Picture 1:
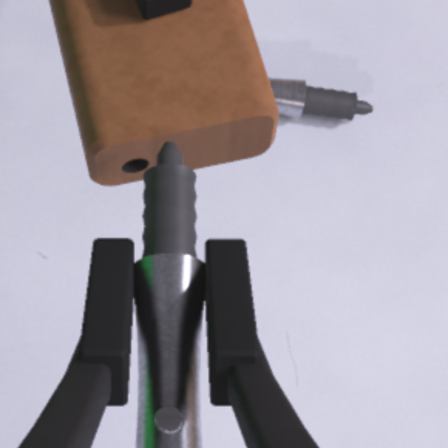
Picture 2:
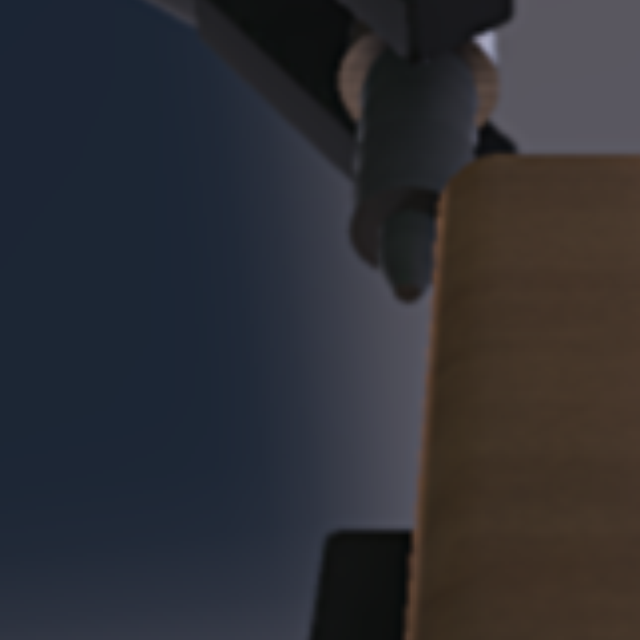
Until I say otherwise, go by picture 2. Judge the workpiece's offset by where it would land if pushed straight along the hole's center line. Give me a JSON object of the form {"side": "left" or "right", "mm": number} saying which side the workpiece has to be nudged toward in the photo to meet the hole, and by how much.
{"side": "right", "mm": 9.8}

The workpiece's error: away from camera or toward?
Away from the camera.

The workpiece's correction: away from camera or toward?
Toward the camera.

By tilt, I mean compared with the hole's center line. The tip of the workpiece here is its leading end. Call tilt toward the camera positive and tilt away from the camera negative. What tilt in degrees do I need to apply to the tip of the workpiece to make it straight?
+13.3°
